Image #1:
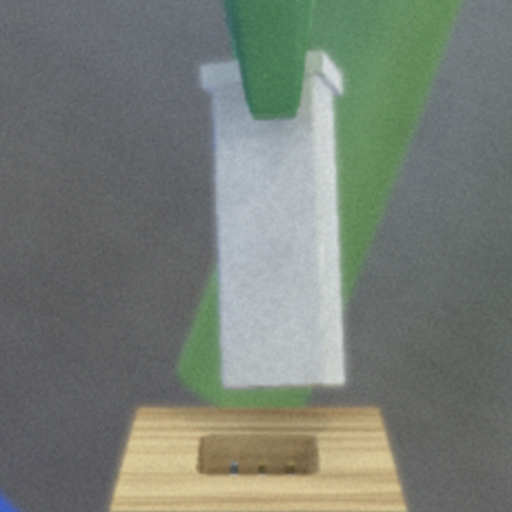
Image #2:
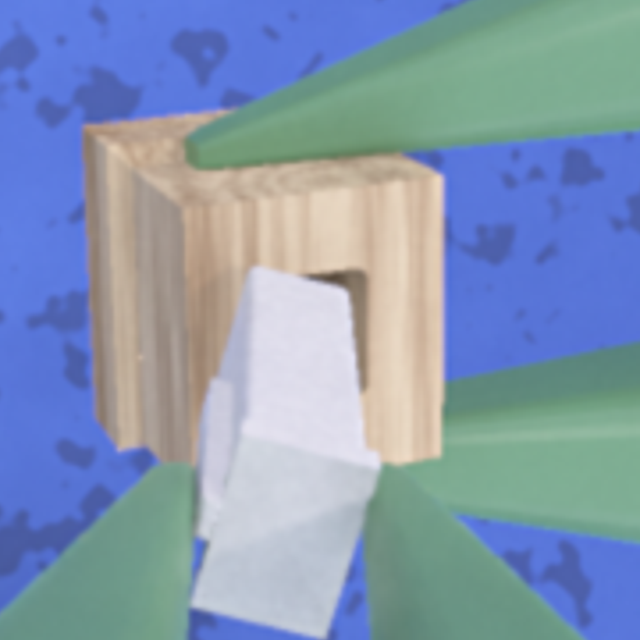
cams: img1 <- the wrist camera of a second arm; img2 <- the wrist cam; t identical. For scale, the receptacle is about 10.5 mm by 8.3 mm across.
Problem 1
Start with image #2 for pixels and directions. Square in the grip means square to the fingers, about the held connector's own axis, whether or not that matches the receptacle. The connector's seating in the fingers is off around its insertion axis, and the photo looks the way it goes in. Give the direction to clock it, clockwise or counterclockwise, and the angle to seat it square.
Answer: counterclockwise, 16°
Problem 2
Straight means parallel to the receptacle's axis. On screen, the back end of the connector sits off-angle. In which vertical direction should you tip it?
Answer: Up
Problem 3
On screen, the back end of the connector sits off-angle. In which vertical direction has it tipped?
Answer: Down
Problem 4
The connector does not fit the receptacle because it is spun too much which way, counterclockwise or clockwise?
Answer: clockwise
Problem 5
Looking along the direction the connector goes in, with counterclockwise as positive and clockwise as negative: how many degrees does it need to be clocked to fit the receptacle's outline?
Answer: 16°
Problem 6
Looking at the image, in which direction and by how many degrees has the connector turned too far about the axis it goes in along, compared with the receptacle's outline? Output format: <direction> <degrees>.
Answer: clockwise 16
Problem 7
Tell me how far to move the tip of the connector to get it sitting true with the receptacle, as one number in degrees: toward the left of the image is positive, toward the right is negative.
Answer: 22°
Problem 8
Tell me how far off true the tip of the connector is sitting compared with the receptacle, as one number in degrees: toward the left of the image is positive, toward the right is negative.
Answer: -22°
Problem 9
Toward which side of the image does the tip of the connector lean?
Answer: Right
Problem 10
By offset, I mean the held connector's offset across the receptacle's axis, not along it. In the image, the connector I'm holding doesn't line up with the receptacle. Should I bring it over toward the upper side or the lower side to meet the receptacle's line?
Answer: lower
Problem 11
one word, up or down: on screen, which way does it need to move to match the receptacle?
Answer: down
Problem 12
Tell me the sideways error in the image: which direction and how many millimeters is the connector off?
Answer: Left, 4.7 mm
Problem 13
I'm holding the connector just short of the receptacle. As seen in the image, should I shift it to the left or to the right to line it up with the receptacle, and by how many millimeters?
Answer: To the right, 4.7 mm
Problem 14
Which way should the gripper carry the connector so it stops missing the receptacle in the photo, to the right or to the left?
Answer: It should carry it to the right.
